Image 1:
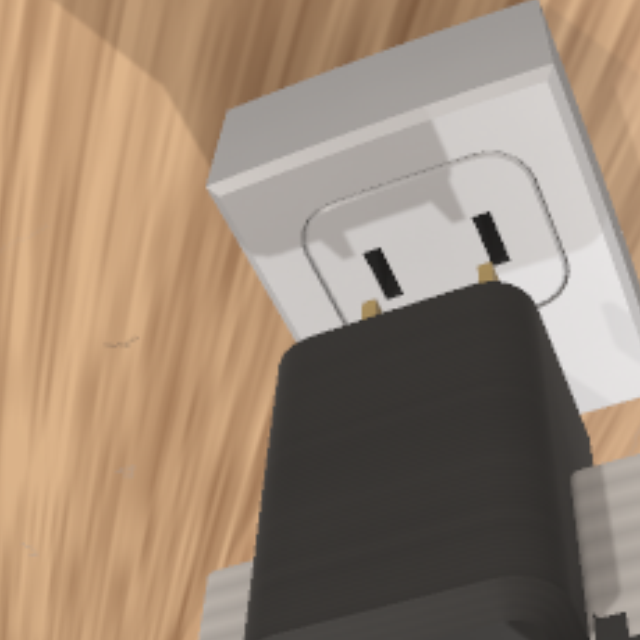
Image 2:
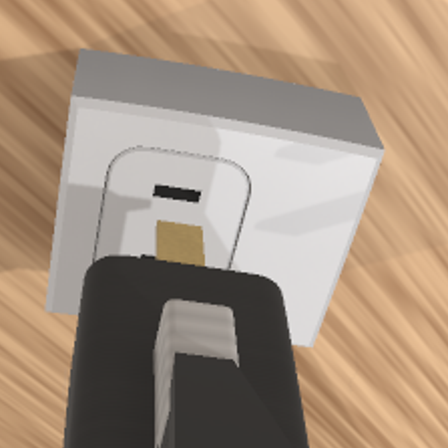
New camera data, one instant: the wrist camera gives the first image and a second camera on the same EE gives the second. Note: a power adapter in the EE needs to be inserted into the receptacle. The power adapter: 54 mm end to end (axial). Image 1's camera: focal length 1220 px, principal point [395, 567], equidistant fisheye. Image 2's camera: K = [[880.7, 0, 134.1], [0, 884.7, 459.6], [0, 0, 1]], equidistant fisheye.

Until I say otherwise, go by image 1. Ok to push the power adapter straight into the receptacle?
Yes. It's lined up and straight, so guide it straight in.
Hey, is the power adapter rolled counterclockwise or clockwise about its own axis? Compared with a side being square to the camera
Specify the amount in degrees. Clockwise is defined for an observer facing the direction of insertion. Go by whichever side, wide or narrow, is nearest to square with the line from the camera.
counterclockwise, 20 deg
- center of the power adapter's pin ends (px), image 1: [437, 303]
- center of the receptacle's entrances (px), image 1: [436, 256]
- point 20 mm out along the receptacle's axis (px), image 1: [439, 368]
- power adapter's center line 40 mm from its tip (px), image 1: [442, 592]
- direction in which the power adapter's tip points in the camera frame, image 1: [0.01, -0.74, 0.67]
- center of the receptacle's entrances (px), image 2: [169, 229]
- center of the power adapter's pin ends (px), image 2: [170, 262]
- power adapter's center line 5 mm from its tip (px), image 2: [171, 283]
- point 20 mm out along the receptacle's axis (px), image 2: [171, 310]
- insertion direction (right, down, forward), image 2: [0.01, -0.74, 0.67]
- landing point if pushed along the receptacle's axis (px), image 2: [169, 229]
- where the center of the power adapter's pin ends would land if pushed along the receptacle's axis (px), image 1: [436, 257]
